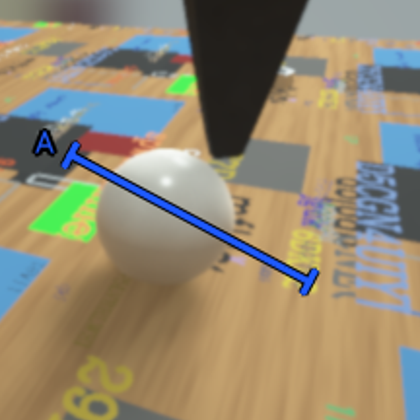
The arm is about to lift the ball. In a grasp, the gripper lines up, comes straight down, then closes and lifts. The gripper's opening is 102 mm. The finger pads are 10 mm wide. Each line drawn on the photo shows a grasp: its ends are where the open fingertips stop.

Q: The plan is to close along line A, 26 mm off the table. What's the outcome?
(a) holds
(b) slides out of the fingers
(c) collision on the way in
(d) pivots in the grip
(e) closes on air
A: a
